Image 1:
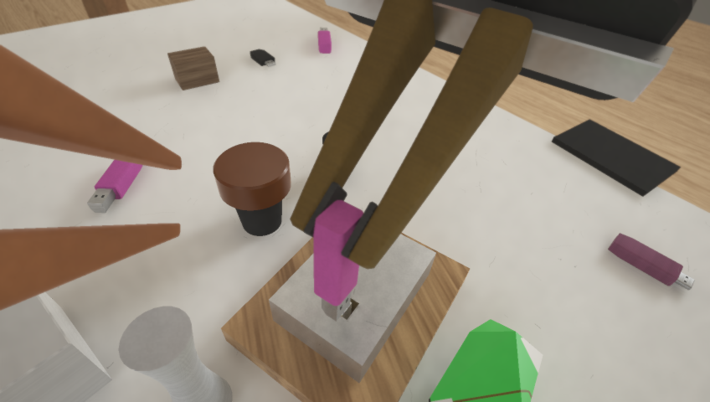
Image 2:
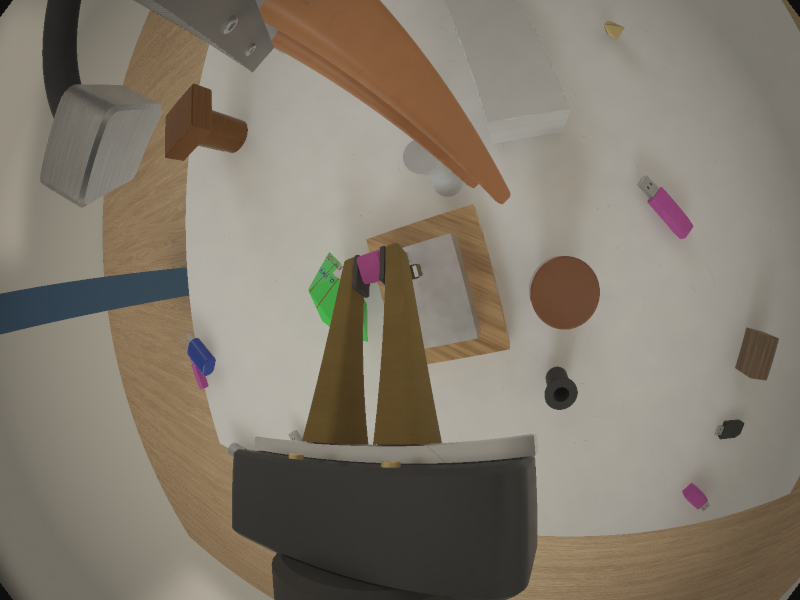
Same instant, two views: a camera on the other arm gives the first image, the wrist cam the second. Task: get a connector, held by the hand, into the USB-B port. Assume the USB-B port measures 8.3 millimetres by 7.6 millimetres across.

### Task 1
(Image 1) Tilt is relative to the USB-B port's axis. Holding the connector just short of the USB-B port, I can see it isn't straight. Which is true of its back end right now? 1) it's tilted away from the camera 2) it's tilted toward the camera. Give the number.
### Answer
1
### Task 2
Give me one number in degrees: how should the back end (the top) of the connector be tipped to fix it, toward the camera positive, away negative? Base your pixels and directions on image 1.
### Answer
+4°
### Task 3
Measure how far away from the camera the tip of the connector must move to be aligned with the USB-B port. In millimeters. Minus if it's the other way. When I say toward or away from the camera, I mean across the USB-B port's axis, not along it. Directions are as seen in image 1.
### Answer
6.5
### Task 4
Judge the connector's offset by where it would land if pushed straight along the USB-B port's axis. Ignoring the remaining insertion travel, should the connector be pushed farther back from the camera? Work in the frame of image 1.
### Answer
Yes.
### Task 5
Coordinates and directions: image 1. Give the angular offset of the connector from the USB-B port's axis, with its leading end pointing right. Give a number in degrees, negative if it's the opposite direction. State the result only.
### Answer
-1
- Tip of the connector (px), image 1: x=334, y=308
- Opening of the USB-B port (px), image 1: x=344, y=306
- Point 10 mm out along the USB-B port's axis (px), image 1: x=345, y=292
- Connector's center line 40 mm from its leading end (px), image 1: x=339, y=227
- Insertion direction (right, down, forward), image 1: [-0.05, 0.70, 0.71]
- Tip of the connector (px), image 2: x=404, y=259
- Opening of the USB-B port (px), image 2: x=415, y=271
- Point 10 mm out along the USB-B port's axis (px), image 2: x=409, y=272
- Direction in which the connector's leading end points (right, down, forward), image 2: [0.32, -0.20, 0.92]
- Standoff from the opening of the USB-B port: 10.2 mm
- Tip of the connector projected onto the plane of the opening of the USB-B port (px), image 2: x=410, y=258
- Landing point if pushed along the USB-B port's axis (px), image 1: x=334, y=321
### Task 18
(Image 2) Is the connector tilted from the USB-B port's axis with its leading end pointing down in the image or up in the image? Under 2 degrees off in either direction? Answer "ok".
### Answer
Up
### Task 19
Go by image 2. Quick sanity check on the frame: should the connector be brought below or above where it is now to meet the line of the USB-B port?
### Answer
Below
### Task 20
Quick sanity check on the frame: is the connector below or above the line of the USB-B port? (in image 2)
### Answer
Above
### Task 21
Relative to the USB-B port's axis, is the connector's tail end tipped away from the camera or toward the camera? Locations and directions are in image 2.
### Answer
Toward
